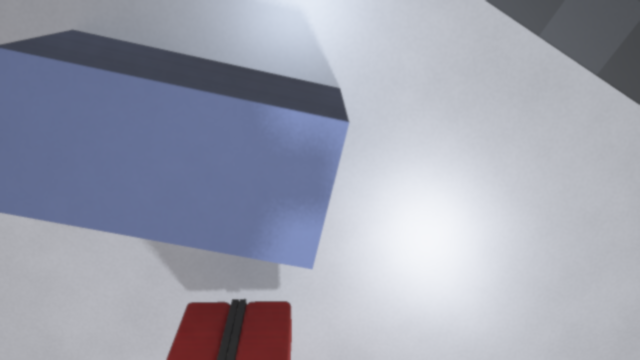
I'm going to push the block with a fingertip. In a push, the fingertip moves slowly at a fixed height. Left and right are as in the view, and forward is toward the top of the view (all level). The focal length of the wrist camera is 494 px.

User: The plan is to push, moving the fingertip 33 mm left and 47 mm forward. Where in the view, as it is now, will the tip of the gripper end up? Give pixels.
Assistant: (85, 150)

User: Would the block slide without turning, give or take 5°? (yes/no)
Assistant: no
